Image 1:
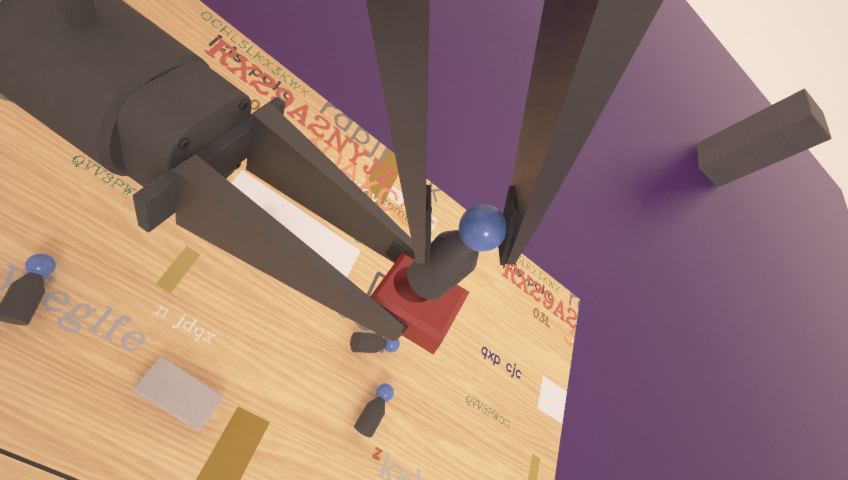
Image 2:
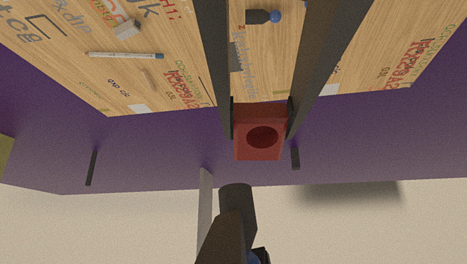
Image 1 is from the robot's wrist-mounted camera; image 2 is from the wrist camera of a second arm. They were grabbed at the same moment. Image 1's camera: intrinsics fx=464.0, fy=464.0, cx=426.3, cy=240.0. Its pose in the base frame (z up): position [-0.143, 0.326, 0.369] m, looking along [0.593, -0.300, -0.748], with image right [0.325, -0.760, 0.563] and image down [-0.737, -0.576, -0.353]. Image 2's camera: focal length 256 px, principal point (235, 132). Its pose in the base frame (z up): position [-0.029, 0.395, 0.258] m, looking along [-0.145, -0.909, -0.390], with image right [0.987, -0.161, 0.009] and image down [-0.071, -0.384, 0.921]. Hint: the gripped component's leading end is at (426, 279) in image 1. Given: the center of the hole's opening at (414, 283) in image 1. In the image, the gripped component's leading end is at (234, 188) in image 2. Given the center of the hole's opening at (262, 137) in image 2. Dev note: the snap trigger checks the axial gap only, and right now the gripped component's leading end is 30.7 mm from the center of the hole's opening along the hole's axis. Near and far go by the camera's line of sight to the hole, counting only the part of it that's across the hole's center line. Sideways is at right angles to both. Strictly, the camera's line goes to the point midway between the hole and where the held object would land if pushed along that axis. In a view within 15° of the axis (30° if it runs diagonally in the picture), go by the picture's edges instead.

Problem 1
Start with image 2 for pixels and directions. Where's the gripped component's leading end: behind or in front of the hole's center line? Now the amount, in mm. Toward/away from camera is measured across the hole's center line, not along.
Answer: behind, 4.5 mm
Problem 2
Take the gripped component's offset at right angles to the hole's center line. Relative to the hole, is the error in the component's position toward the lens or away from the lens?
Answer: Away from the lens
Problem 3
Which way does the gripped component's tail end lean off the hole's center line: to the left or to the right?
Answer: right
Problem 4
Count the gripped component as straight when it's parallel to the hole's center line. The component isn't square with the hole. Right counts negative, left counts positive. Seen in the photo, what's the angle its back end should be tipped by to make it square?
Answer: 5°
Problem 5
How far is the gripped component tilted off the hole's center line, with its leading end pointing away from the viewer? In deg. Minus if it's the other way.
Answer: -14
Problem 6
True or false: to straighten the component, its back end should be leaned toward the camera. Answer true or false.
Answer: true
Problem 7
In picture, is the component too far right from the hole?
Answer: No
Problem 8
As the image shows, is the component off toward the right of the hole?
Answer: No
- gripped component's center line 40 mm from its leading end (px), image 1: (489, 221)
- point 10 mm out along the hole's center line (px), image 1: (419, 272)
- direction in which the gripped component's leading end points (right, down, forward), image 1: [-0.49, 0.52, 0.70]
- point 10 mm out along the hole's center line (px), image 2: (263, 150)
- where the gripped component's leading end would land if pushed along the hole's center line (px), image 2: (234, 144)
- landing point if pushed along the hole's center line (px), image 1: (408, 316)
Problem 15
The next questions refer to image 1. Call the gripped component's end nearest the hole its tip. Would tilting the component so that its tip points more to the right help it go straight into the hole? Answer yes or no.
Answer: yes
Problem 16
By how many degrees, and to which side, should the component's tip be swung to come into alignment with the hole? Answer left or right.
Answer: 14 degrees, right
